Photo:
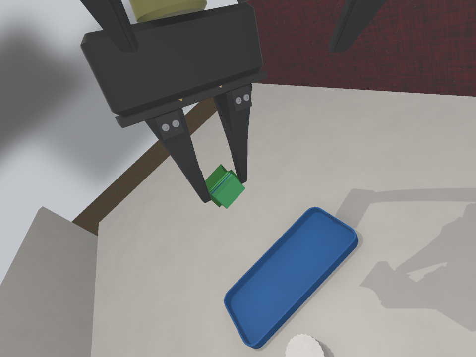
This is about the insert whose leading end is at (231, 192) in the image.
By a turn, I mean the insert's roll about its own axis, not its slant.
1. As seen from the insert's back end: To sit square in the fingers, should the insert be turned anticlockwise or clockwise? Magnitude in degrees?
anticlockwise, 23.5°
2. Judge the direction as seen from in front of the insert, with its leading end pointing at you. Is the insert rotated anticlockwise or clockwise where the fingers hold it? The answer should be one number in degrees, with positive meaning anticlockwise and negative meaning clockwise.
23.5
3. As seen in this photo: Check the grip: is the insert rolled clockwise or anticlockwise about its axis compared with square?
anticlockwise
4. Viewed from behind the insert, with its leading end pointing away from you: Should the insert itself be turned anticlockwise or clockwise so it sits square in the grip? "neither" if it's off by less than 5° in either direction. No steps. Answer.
anticlockwise
